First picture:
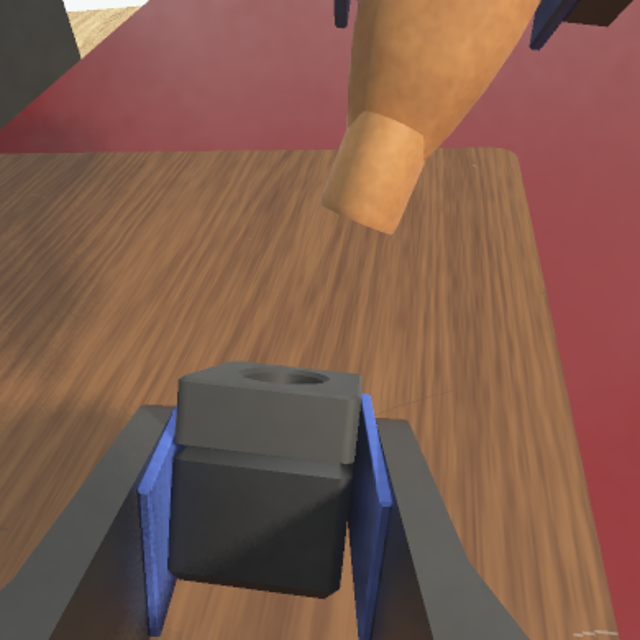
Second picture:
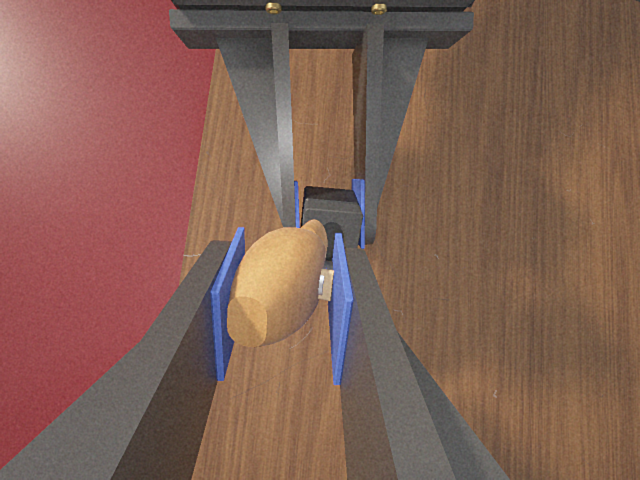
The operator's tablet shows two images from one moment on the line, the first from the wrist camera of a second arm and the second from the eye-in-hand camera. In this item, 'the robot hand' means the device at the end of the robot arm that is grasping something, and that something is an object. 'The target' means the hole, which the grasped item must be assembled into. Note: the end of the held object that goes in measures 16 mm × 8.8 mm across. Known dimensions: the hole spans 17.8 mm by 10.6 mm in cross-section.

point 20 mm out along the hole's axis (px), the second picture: (334, 277)
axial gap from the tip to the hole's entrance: 19 mm

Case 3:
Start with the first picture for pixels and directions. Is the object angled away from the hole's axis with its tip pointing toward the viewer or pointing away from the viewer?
away

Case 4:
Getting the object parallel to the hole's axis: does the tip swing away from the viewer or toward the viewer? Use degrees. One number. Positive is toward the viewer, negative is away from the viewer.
12
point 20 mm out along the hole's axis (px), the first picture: (299, 218)
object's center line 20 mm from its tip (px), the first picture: (436, 20)

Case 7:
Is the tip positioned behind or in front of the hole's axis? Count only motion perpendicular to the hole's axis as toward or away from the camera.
in front

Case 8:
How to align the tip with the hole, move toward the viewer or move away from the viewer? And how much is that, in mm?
away, 11 mm
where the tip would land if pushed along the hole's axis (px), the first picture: (338, 390)
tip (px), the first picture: (356, 219)
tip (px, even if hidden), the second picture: (313, 245)

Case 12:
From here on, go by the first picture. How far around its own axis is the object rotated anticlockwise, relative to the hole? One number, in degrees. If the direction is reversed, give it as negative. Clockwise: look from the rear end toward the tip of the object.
2

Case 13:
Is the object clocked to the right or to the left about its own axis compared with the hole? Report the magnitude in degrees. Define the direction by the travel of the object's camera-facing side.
right, 2°

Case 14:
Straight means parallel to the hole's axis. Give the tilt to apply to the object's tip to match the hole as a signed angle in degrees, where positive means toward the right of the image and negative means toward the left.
+16°
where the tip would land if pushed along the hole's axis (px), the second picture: (311, 218)
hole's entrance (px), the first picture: (284, 375)
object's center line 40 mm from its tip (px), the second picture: (261, 304)
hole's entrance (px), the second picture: (329, 245)
